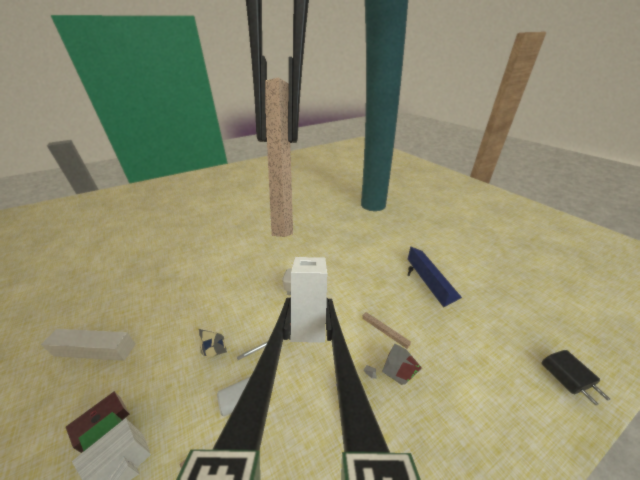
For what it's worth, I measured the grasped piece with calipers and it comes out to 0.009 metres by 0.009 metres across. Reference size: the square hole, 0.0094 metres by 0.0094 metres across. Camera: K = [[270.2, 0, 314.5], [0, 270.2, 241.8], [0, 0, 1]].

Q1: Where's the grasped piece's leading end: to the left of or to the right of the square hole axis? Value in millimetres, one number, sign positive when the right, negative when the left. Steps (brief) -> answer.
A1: Leading end at (282, 235), square hole at (308, 263)
Gap along the axis ≈ 16.2 mm
Pushed straight in, it lands at (282, 262)
Its miss has a component of 25.5 px to the left
Scale that way ≈ 1.7 px/mm
Offset = 25.5 / 1.7 = 15.0 mm
=> -15.0
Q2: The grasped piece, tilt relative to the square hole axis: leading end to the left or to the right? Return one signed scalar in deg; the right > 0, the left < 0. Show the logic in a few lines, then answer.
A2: Leading end at (282, 235)
50 mm back along its center line: (278, 144)
If it were straight, that would be at (282, 144)
The difference has a component of 3.3 px to the left
At about 1.86 px/mm, that's 3.3 / 1.86 = 1.8 mm
Its rear end leans asin(1.8 / 50) = 2° that way, so its leading end points to the right
=> 2
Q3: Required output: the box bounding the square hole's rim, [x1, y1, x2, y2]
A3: [299, 260, 316, 265]
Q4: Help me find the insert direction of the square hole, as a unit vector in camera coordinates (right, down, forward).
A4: [-0.02, 0.98, 0.21]
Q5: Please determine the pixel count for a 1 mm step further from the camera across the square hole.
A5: 0.5
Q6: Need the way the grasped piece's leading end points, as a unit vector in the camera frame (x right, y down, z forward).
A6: [0.01, 0.98, 0.21]
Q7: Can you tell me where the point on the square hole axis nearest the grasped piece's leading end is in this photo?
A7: (308, 236)
